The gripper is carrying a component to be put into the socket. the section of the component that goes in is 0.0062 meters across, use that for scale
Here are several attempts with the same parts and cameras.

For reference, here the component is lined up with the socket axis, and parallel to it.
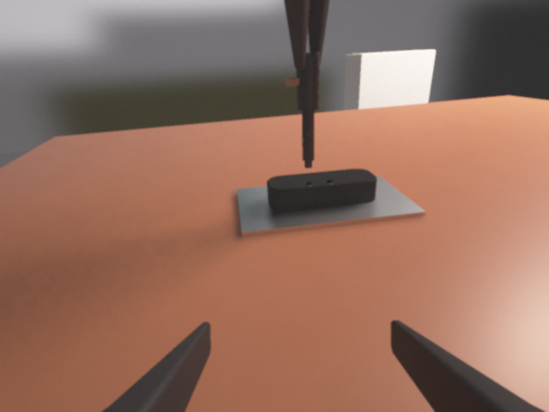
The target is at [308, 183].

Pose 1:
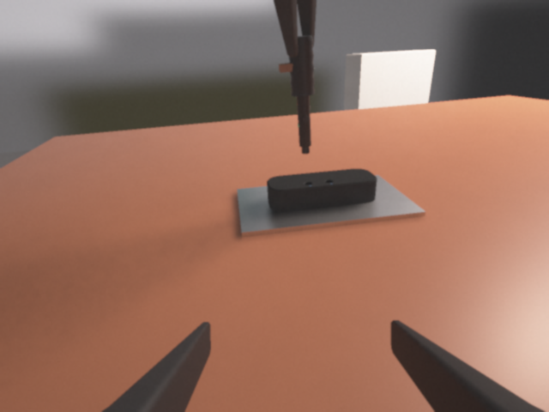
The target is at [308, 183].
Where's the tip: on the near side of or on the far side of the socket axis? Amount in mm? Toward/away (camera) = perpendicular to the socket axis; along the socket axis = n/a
far side, 4.7 mm
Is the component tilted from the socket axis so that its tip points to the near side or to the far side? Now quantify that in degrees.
far side, 4°
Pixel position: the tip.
[305, 152]
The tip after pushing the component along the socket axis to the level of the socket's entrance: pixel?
[305, 181]
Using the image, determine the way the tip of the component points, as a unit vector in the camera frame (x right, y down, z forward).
[0.09, 0.87, 0.49]

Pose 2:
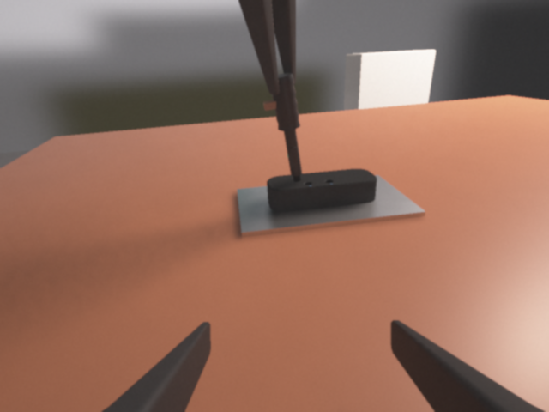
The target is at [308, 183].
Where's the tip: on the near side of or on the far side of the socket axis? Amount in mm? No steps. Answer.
far side, 5.0 mm
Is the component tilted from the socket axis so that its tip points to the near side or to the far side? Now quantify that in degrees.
far side, 5°
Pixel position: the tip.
[297, 180]
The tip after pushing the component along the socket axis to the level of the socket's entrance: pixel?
[297, 181]
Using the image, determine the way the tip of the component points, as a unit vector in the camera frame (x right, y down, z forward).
[0.18, 0.85, 0.49]

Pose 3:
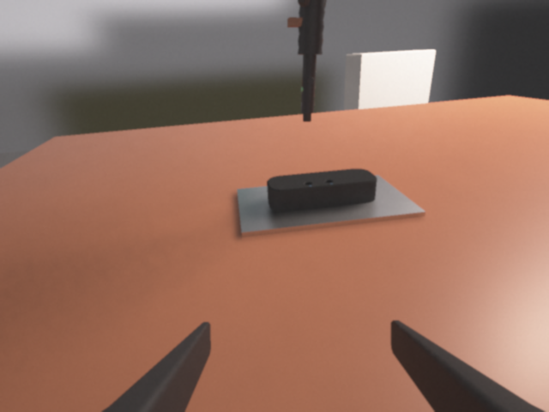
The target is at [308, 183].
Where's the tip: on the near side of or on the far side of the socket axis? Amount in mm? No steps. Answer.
near side, 1.5 mm
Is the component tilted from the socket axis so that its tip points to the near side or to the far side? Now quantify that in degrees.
near side, 3°
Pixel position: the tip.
[306, 121]
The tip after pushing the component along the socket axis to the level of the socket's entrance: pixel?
[307, 184]
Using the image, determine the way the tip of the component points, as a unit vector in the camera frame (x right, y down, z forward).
[-0.01, 0.92, 0.39]

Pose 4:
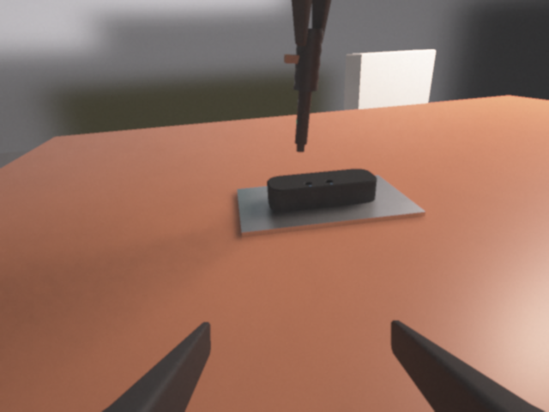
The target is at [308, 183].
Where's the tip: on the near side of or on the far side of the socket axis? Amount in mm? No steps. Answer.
near side, 4.7 mm
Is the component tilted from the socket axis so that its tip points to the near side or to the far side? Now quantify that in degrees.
far side, 3°
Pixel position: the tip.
[300, 151]
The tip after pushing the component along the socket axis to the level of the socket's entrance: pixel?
[300, 185]
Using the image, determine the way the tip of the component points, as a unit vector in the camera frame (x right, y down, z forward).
[-0.04, 0.87, 0.48]

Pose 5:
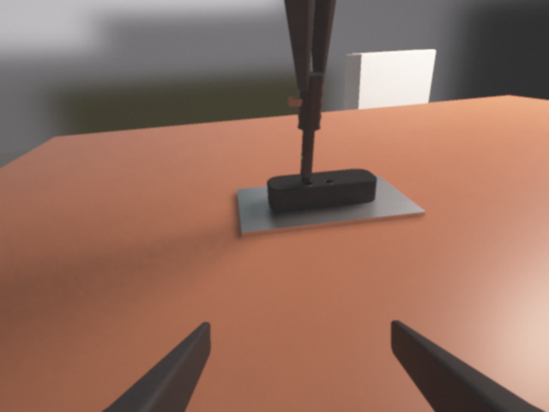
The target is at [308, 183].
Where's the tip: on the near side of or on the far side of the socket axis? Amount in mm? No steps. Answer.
far side, 0.3 mm
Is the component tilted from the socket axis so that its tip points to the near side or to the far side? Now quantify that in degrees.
far side, 6°
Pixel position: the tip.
[305, 181]
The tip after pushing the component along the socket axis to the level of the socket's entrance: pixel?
[305, 183]
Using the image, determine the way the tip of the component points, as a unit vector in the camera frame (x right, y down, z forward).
[-0.01, 0.86, 0.52]

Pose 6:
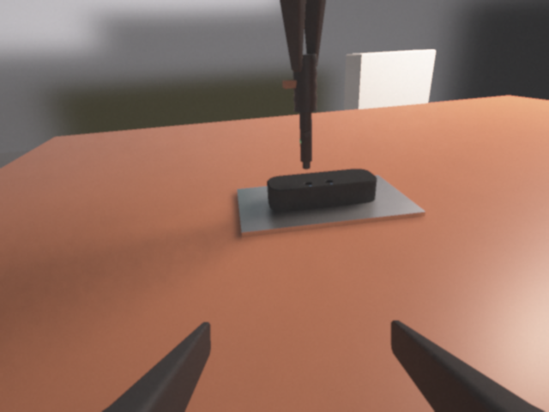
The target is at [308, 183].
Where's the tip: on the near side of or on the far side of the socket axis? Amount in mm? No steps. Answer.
far side, 1.0 mm
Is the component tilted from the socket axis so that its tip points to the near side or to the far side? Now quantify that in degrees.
far side, 1°
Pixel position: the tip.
[306, 168]
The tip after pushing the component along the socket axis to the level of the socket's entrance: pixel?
[306, 183]
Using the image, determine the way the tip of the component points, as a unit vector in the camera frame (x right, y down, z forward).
[0.06, 0.90, 0.44]

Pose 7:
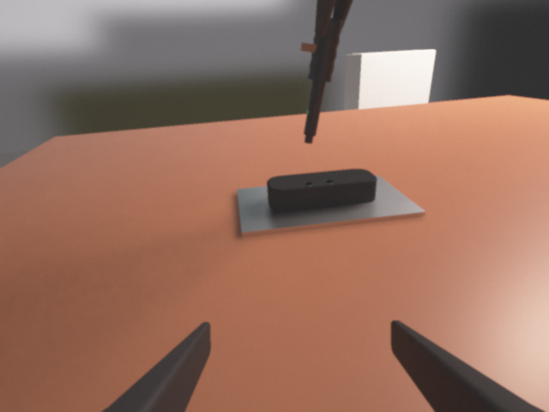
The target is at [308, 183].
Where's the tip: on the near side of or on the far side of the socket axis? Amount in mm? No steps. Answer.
near side, 2.3 mm
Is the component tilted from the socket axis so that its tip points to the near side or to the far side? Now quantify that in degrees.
far side, 1°
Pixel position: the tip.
[308, 142]
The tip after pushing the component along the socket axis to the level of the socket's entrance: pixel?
[308, 184]
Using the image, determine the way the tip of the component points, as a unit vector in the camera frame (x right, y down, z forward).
[-0.13, 0.88, 0.46]
